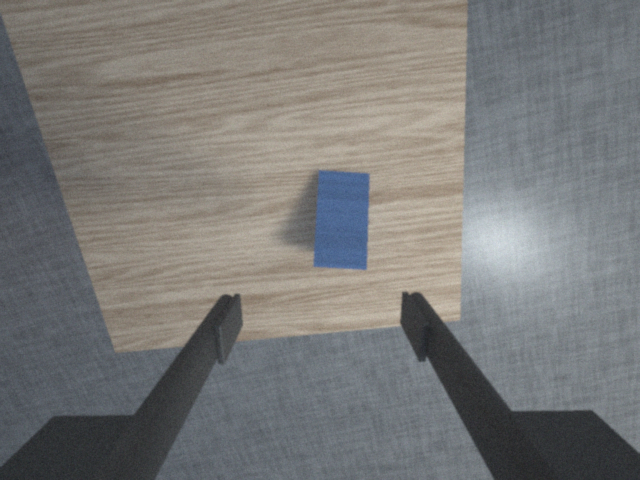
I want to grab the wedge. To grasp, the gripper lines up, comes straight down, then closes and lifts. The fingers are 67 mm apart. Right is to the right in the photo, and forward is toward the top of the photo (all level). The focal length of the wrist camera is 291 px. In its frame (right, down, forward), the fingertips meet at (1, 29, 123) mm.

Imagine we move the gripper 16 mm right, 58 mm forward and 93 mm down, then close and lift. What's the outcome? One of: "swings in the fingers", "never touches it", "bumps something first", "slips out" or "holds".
never touches it
